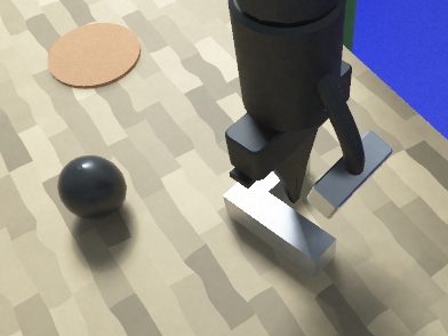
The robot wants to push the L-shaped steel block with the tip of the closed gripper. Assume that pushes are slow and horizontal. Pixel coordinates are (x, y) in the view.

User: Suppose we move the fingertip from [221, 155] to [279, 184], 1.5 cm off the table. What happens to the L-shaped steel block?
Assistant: It slides, and turns clockwise by about 10° (seen from above).

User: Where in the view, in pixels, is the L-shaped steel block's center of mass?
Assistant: [278, 206]

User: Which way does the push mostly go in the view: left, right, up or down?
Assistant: right
